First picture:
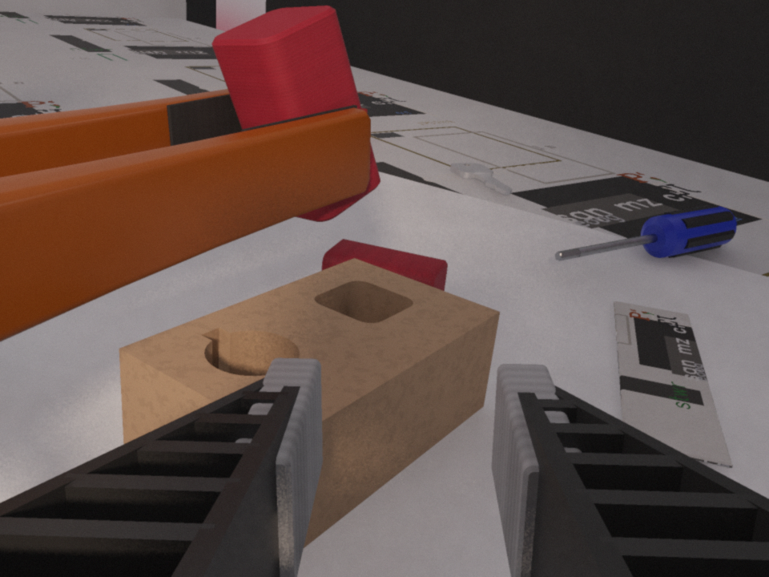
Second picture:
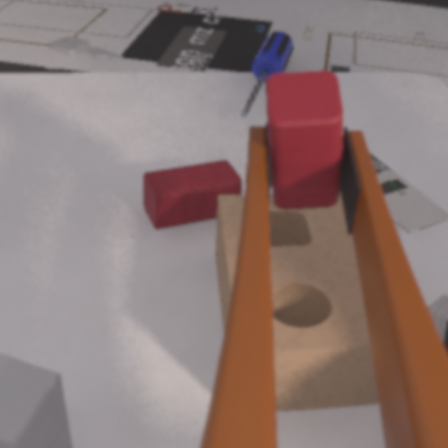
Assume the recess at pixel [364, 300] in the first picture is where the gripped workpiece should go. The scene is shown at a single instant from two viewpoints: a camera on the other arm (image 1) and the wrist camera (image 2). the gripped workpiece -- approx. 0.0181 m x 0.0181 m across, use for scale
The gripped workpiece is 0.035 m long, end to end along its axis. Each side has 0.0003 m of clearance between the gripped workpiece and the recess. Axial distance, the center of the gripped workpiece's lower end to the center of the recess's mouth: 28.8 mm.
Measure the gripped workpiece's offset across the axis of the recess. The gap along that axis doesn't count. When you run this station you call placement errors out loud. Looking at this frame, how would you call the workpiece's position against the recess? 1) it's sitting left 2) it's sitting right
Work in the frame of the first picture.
1
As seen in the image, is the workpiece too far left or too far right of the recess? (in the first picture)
Too far left
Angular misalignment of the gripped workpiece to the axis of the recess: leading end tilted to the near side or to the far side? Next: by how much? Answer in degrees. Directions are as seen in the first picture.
9 deg to the far side
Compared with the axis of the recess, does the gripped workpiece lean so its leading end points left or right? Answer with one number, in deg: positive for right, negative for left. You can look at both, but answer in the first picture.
19
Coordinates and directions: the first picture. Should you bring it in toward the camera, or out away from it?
Out away from it
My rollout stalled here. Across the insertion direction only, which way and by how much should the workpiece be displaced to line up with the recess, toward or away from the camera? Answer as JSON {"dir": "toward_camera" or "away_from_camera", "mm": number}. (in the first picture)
{"dir": "away_from_camera", "mm": 15}
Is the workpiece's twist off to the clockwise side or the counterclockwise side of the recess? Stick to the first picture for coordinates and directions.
clockwise
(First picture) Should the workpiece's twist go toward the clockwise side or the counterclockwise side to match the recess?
counterclockwise
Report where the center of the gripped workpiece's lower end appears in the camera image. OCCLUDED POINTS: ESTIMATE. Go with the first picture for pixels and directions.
(326, 197)
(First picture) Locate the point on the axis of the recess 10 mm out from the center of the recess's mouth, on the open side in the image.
(368, 260)
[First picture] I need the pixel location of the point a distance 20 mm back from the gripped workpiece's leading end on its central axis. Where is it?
(296, 102)
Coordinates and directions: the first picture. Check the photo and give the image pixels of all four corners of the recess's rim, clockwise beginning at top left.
(307, 299), (357, 278), (419, 302), (371, 326)
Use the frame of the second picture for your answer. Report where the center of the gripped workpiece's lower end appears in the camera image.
(304, 183)
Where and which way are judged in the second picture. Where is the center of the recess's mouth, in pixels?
(280, 228)
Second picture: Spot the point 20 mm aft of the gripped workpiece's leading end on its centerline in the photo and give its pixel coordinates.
(304, 136)
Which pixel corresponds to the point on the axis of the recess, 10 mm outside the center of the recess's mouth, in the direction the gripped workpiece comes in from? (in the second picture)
(283, 202)
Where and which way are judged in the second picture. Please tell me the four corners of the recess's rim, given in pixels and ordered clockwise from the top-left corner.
(248, 211), (303, 211), (314, 245), (254, 246)
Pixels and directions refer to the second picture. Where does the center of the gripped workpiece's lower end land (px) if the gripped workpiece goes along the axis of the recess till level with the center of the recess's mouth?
(293, 264)
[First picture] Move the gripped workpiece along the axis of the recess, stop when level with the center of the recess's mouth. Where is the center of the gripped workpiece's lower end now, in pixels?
(317, 326)
